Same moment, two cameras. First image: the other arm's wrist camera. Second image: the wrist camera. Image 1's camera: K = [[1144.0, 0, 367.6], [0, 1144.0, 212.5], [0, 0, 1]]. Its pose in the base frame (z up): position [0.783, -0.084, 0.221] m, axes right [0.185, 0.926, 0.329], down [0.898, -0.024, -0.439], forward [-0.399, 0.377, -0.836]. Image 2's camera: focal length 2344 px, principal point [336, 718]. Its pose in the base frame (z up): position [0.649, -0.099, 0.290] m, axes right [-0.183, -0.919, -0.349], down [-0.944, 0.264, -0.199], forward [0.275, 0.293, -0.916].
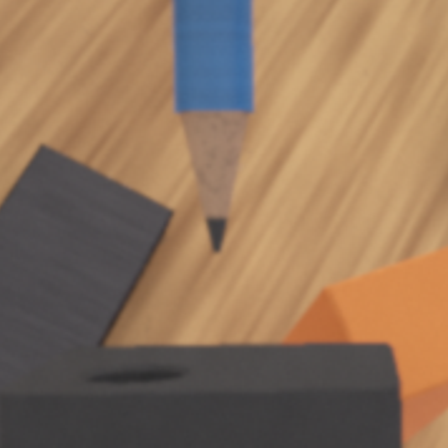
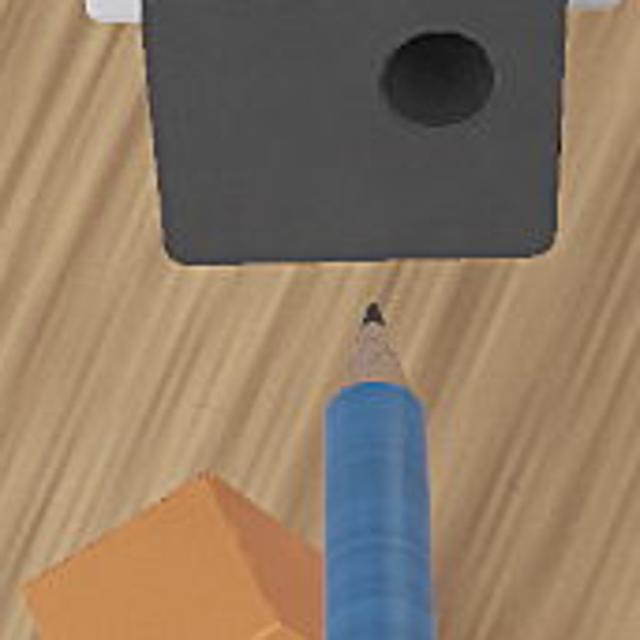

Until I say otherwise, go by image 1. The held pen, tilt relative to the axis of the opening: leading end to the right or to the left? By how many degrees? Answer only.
0°

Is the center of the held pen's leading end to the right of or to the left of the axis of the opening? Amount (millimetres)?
Right, 8.1 mm

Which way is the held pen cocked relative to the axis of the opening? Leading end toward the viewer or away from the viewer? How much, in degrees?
0°

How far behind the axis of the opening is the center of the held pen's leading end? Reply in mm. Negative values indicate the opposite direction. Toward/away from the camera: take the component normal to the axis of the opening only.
14.0
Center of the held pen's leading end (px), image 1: [217, 252]
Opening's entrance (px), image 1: [135, 373]
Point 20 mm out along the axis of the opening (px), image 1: [130, 154]
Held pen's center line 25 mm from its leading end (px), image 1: [212, 11]
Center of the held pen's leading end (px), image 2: [372, 306]
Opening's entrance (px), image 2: [438, 83]
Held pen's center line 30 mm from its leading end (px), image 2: [377, 555]
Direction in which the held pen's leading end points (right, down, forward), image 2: [0.00, -0.75, 0.66]
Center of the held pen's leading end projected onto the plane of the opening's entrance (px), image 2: [371, 234]
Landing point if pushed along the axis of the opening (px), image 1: [218, 348]
